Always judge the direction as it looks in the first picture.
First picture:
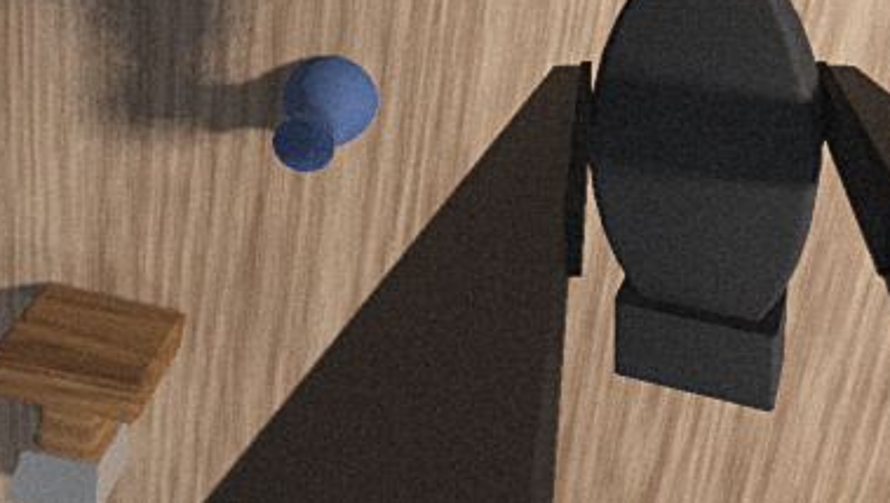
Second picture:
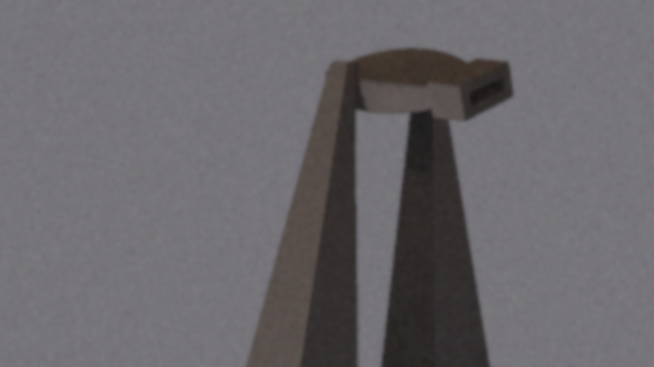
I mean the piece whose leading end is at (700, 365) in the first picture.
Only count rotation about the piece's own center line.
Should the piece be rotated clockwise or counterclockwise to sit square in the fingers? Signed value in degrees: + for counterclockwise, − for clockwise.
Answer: 18
